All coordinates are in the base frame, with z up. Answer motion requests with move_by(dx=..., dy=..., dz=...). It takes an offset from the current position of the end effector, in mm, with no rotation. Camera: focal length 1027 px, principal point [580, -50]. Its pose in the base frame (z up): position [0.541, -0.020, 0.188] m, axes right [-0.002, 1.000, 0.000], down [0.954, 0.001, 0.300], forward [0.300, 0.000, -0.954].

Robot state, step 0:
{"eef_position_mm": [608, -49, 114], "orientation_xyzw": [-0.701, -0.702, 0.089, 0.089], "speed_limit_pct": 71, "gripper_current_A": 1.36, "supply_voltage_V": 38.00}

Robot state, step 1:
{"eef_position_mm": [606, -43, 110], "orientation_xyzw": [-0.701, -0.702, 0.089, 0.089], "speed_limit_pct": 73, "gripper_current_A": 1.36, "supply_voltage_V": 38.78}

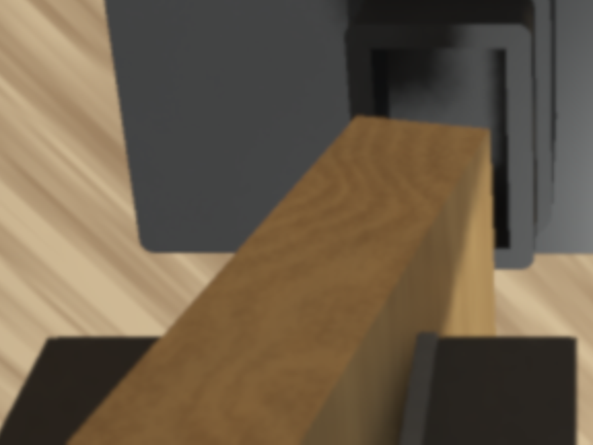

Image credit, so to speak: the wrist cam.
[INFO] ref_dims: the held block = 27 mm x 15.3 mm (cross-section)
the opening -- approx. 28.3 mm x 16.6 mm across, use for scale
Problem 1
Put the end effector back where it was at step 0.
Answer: move_by(dx=2, dy=-6, dz=4)

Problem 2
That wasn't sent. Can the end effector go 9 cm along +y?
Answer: move_by(dx=0, dy=90, dz=0)
